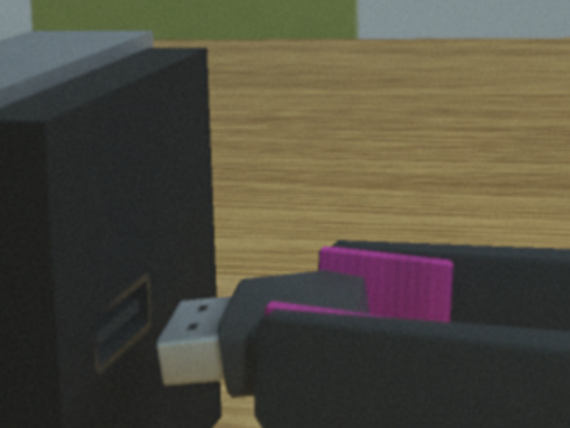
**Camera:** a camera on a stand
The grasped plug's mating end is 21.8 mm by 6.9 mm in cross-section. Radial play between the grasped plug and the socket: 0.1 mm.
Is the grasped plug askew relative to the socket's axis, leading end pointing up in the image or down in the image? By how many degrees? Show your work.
Leading end at x=172, y=341
10 mm back along its center line: x=235, y=335
If it were straight, that would be at x=234, y=346
The difference has a component of 11.0 px up in the image
At about 6.66 px/mm, that's 11.0 / 6.66 = 1.7 mm
Its back end leans asin(1.7 / 10) = 10° that way, so its leading end points down in the image
=> down, 10 degrees
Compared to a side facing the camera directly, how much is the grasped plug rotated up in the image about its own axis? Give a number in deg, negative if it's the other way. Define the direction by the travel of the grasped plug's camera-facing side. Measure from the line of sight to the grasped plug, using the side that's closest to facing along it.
-17
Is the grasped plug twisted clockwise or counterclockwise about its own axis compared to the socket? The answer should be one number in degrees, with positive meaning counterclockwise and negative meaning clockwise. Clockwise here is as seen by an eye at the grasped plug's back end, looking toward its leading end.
-1
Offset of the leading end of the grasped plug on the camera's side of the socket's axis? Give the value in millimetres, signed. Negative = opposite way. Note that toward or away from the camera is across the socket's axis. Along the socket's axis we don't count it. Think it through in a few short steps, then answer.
Leading end at x=172, y=341, socket at x=123, y=322
Gap along the axis ≈ 7.9 mm
Pushed straight in, it lands at x=124, y=338
Its miss has a component of 1.9 px farther from the camera
Scale that way ≈ 2.29 px/mm
Offset = 1.9 / 2.29 = 0.8 mm
=> -0.8
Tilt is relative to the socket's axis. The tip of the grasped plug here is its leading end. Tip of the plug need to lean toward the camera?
No
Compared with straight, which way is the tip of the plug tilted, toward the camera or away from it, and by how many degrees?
Toward the camera, 7°
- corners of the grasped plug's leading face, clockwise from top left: x=180, y=300, x=187, y=341, x=162, y=387, x=155, y=342
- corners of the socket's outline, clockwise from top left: x=95, y=321, x=146, y=280, x=148, y=322, x=97, y=367
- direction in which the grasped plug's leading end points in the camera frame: [-0.97, 0.13, 0.21]
